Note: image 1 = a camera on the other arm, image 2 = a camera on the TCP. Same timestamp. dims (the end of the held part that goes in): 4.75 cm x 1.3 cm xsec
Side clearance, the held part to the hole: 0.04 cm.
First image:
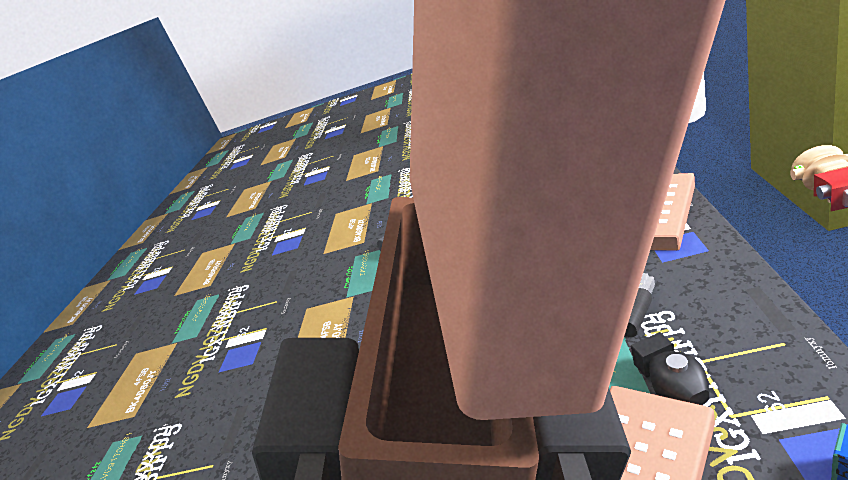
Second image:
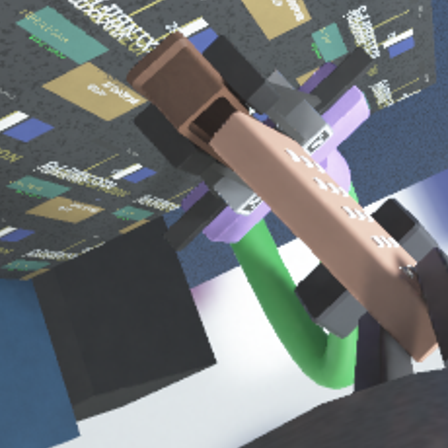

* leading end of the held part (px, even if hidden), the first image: (479, 265)
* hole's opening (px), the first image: (442, 288)
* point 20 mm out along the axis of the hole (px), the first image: (448, 139)
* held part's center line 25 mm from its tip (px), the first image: (502, 53)
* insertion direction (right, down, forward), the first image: [-0.01, 0.87, 0.50]
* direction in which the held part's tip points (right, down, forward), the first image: [-0.03, 0.85, 0.53]
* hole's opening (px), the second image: (236, 139)
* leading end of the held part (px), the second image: (256, 141)
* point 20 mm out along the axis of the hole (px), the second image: (275, 182)
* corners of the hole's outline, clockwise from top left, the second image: (185, 127), (221, 94), (274, 148), (246, 174)
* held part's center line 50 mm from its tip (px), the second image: (363, 250)
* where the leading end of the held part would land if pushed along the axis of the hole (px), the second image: (247, 131)
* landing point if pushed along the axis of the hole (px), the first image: (477, 296)
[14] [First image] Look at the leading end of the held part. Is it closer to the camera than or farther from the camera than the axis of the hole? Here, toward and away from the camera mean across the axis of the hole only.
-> closer
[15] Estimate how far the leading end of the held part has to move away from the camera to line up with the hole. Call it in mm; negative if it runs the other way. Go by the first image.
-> 1.2
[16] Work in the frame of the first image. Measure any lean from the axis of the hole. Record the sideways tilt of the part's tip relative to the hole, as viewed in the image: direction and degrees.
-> Left, 2°
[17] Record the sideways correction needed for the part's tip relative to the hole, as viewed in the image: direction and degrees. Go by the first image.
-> Right, 2°
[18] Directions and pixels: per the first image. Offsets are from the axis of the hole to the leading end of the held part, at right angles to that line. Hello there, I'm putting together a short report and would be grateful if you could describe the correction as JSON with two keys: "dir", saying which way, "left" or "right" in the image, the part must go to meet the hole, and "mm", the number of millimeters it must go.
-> {"dir": "left", "mm": 4.4}
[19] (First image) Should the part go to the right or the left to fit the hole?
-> It should go to the left.
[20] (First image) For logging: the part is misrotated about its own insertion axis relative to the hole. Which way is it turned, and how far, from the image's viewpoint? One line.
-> counterclockwise 9 degrees
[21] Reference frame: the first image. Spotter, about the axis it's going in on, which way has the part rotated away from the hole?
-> Counterclockwise
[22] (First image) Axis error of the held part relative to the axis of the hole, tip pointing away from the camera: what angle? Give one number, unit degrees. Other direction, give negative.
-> 1
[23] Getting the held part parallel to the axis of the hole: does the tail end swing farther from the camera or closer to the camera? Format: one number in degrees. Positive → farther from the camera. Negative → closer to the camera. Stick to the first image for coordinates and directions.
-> 1
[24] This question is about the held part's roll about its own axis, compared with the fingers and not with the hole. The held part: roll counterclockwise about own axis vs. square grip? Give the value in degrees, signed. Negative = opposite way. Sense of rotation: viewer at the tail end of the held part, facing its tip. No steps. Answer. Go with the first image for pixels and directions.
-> 1
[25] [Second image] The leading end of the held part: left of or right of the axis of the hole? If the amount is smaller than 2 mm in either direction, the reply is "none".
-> right
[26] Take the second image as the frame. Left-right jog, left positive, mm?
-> 4.4 mm
